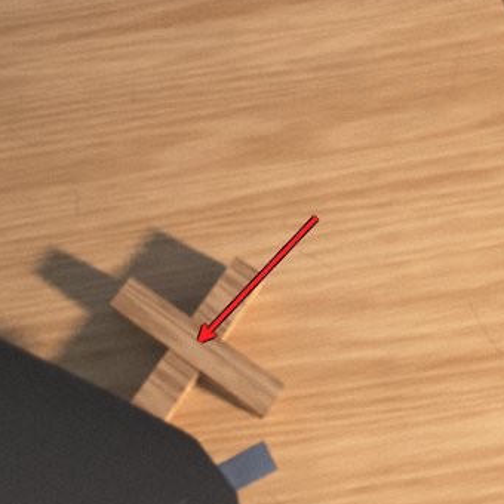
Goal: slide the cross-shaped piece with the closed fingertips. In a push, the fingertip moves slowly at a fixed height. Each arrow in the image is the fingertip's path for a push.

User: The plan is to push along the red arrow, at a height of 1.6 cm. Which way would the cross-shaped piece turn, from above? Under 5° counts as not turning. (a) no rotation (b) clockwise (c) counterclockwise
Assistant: a
